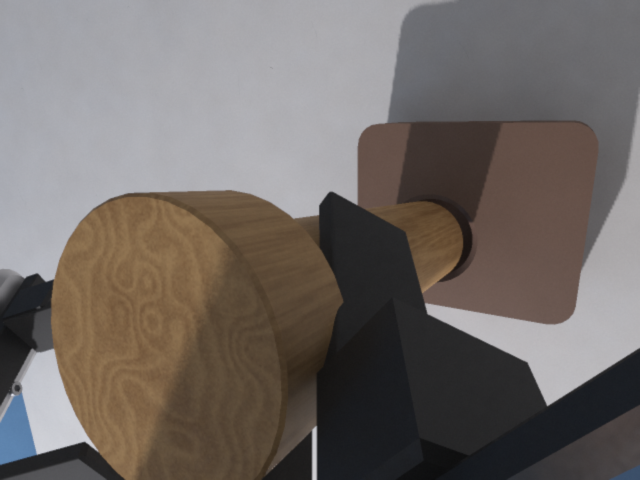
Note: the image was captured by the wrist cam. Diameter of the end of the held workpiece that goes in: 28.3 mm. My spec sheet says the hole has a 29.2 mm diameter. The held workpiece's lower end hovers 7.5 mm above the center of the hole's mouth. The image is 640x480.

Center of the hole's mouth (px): (430, 239)
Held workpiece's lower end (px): (421, 241)
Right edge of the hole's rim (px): (471, 244)
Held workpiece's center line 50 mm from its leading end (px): (367, 264)
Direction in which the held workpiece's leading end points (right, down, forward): [0.46, -0.13, 0.88]
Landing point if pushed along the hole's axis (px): (427, 236)
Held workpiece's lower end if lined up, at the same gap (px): (424, 244)
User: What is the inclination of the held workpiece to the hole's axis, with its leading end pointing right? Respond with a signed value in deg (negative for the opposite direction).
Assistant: 0
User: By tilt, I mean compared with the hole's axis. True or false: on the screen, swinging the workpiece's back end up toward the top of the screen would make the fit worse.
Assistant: True
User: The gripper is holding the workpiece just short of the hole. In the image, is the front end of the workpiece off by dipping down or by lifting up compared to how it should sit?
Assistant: down
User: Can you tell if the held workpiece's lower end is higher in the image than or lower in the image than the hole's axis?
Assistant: Higher
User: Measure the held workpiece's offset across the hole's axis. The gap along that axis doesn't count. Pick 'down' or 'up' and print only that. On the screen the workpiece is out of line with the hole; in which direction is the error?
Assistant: up
